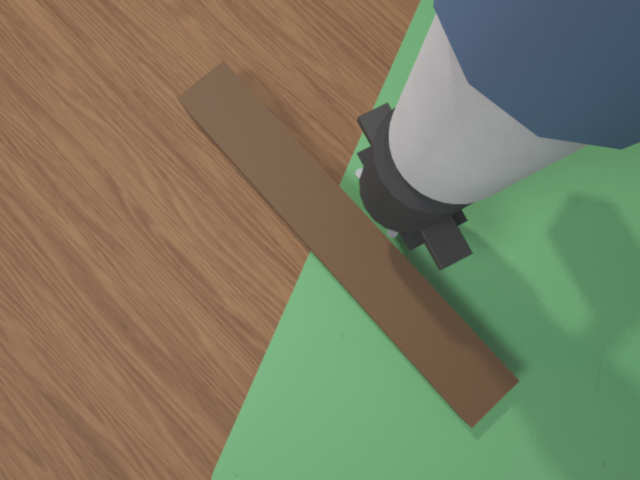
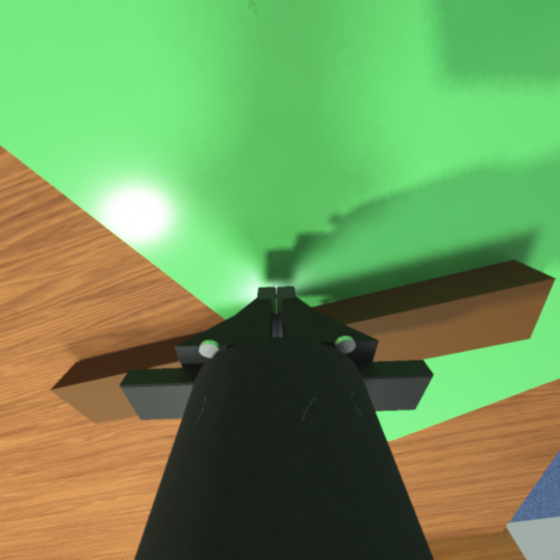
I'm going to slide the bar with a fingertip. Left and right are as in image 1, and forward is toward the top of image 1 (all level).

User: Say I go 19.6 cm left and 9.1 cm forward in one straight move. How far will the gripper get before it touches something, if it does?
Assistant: About 2.2 cm
